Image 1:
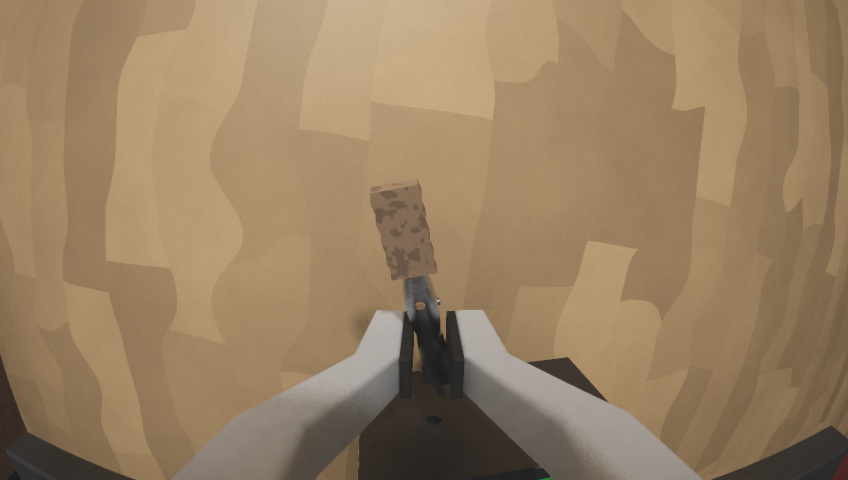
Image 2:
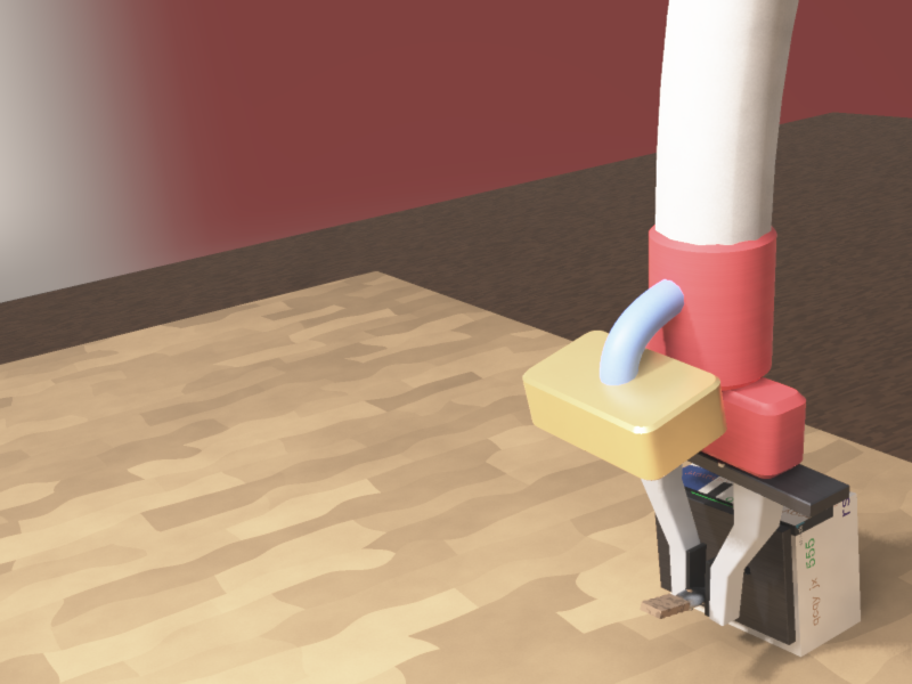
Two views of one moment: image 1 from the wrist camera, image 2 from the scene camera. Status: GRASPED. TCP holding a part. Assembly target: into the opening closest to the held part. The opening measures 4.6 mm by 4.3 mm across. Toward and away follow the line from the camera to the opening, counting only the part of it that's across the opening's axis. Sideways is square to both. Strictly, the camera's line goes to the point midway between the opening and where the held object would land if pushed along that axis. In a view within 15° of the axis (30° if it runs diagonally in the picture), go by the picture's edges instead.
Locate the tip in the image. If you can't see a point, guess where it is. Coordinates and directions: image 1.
(443, 391)

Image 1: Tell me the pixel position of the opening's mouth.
(434, 419)

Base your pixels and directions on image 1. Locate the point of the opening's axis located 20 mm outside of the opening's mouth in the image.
(435, 361)

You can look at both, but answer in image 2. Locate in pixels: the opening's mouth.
(746, 570)

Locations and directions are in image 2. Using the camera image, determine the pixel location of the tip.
(732, 585)

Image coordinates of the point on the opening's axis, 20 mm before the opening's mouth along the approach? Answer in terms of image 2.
(714, 587)

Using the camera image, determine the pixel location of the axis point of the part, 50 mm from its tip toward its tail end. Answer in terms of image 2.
(672, 603)

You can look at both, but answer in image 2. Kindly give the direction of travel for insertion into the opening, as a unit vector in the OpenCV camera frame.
[0.80, -0.27, 0.54]

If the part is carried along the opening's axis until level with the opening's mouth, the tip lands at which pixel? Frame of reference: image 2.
(741, 580)

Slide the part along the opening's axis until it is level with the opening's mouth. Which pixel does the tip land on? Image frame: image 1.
(443, 406)

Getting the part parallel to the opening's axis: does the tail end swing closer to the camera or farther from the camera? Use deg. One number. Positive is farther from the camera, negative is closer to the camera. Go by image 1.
19

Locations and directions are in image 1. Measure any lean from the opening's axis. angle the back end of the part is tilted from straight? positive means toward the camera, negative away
+19°

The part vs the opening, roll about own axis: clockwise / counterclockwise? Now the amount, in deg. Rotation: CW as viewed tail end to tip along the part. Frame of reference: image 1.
Can't tell exactly from this view: probably between 15 deg clockwise and 15 deg counterclockwise. A closer look or another angle would help.

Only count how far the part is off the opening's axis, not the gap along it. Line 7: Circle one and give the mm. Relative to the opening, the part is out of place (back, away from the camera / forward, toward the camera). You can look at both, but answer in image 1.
Back, away from the camera, 7.0 mm

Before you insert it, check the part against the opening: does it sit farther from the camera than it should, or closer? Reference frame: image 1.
Farther
